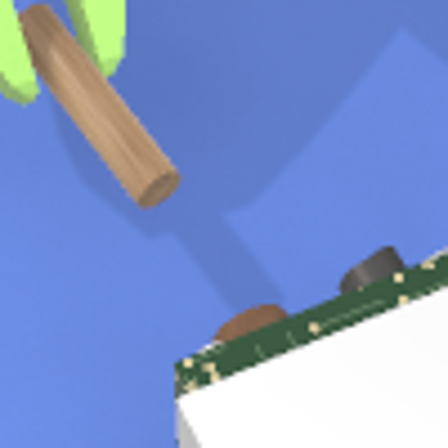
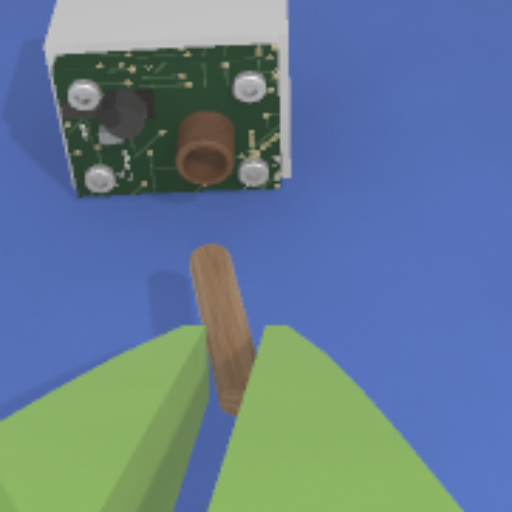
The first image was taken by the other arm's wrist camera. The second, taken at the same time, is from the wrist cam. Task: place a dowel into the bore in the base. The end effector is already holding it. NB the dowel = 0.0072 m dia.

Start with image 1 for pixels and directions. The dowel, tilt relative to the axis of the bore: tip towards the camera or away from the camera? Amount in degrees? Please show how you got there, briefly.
Tip at (159, 190)
30 mm back along its center line: (39, 34)
If it were straight, that would be at (74, 35)
The difference has a component of 22.0 px towards the camera
At about 4.79 px/mm, that's 22.0 / 4.79 = 4.6 mm
Its tail end leans asin(4.6 / 30) = 9° that way, so its tip points away from the camera
So: 9° away

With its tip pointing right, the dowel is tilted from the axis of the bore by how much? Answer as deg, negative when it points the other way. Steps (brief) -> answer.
Tip at (159, 190)
30 mm back along its center line: (39, 34)
If it were straight, that would be at (74, 35)
The difference has a component of 29.8 px left
At about 7.01 px/mm, that's 29.8 / 7.01 = 4.3 mm
Its tail end leans asin(4.3 / 30) = 8° that way, so its tip points right
So: 8

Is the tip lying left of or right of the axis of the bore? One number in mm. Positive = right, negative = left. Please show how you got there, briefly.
Tip at (159, 190), bore at (247, 330)
Gap along the axis ≈ 24.9 mm
Pushed straight in, it lands at (237, 333)
Its miss has a component of 10.4 px left
Scale that way ≈ 7.69 px/mm
Offset = 10.4 / 7.69 = 1.4 mm
So: -1.4

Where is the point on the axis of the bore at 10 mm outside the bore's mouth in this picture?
(215, 271)

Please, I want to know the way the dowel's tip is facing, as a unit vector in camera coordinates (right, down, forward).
[0.58, 0.78, -0.23]

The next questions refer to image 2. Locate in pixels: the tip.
(209, 260)

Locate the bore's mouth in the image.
(205, 164)

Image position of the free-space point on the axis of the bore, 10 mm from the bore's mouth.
(203, 201)

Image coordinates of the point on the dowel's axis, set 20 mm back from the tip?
(229, 341)

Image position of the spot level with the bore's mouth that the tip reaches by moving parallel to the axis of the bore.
(212, 163)

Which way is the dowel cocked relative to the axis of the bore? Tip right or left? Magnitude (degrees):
10° left

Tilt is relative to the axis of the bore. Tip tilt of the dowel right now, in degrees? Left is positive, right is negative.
+10°
